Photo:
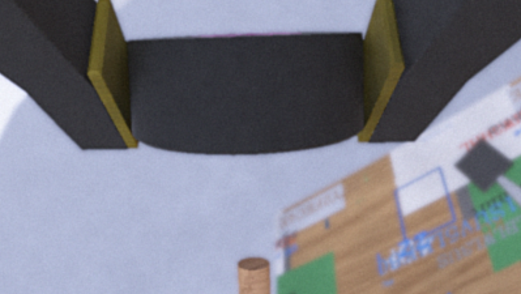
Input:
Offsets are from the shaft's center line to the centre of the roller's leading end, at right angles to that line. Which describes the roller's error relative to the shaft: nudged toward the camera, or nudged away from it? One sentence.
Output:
It's nudged away from the camera.
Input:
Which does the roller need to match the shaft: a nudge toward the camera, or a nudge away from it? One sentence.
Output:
It needs a nudge toward the camera.
